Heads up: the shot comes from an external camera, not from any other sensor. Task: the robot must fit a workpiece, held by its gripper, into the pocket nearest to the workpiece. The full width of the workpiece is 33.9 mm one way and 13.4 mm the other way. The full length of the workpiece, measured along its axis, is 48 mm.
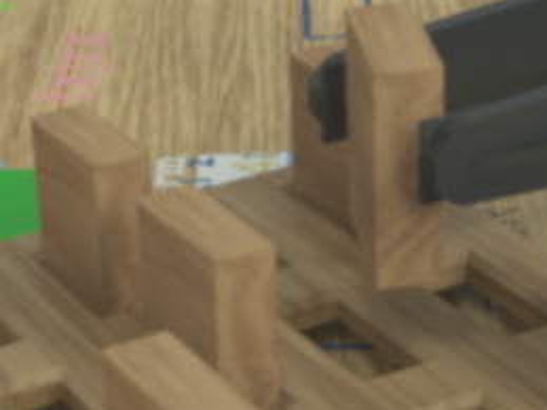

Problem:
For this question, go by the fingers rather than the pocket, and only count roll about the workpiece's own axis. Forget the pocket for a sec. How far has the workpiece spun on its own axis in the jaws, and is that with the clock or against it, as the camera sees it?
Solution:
22 degrees with the clock
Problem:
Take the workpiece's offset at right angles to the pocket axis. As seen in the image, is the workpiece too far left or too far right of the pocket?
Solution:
Too far right
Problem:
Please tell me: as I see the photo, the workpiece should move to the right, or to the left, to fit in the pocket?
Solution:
To the left
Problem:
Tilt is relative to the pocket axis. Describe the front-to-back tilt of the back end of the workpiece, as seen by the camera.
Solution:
Leaning toward the camera
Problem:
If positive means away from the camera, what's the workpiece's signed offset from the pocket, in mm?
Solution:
+7.7 mm
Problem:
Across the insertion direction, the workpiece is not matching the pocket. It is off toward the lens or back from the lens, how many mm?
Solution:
Back from the lens, 7.7 mm.
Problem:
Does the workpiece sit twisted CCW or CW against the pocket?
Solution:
It sits twisted 22° CW.
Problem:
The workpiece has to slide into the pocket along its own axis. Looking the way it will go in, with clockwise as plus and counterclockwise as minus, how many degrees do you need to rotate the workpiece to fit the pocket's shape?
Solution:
-22°
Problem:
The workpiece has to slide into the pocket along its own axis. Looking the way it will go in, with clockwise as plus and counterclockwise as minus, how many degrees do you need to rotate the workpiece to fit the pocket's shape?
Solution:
-22°
